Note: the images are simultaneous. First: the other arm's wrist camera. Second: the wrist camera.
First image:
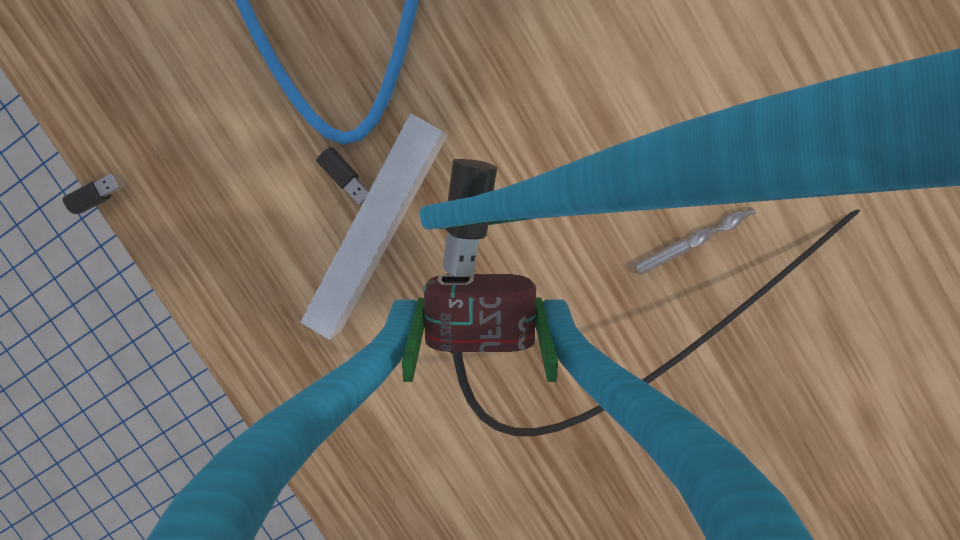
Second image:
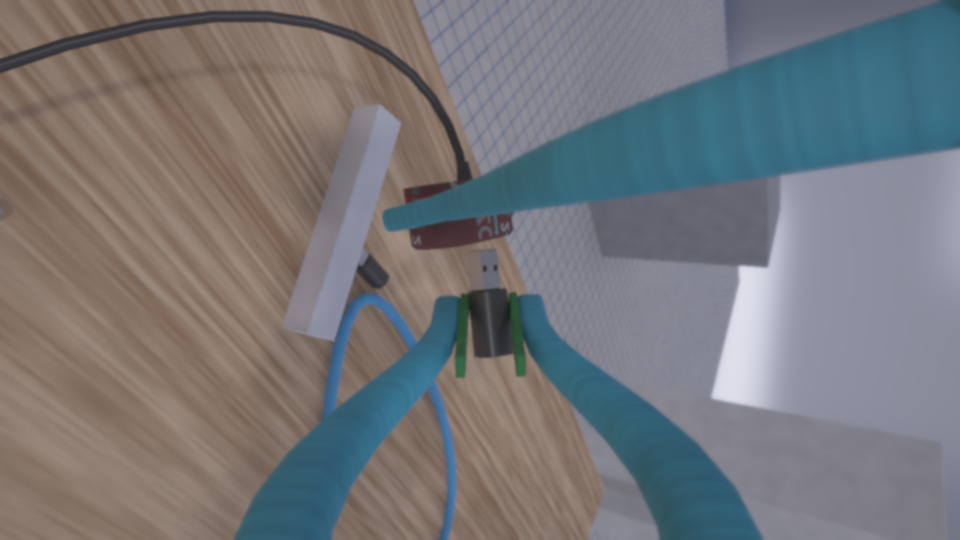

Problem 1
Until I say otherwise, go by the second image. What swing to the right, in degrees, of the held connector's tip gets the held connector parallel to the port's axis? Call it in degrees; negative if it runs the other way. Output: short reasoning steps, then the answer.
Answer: Tip at (482, 250)
30 mm back along its center line: (493, 349)
If it were straight, that would be at (495, 345)
The difference has a component of 2.2 px to the left
At about 3.27 px/mm, that's 2.2 / 3.27 = 0.7 mm
Its tail end leans asin(0.7 / 30) = 1° that way, so its tip points to the right
Final answer: -1

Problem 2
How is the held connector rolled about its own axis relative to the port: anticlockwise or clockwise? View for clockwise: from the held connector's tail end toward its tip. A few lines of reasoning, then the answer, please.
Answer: Across its tip, its midline runs from (470, 251) to (494, 249)
Matched to the port, that would run from (474, 250) to (491, 250)
So it's rolled about 25° anticlockwise
Final answer: anticlockwise

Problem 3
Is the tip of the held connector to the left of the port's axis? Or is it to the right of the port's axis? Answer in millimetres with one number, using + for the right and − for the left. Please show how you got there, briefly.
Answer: Tip at (482, 250), port at (472, 238)
Gap along the axis ≈ 3.7 mm
Pushed straight in, it lands at (481, 238)
Its miss has a component of 8.8 px to the right
Scale that way ≈ 3.27 px/mm
Offset = 8.8 / 3.27 = 2.7 mm
Final answer: +2.7

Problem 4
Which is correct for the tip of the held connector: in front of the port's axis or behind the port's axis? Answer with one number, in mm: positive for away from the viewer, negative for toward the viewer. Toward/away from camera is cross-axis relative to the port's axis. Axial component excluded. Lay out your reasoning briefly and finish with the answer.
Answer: The second image: tip at (482, 250), port at (472, 238)
The first image: tip at (459, 272), port at (455, 279)
Let g be the gap along the axis, d the offset away from the second image's camera, and s the offset to the right in the second image
s ≈ 2.7 mm
In the second image it looks 4.0 mm out along the axis: 1.0 g - 0.08 d = 4.0
In the first image it looks 1.2 mm across the axis (right is positive): -0.74 d - 0.67 s = 1.2
Solving: g = 3.7 mm, d = -4.1 mm
Final answer: -4.1

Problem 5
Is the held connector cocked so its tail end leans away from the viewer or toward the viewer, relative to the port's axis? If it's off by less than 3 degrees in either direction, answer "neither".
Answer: toward

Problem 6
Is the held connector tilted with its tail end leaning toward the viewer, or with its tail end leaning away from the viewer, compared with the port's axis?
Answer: toward
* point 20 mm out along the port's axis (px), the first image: (454, 213)
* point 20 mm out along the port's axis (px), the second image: (480, 301)
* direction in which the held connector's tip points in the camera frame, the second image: [-0.11, -0.99, 0.03]
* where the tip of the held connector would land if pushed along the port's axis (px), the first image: (459, 284)
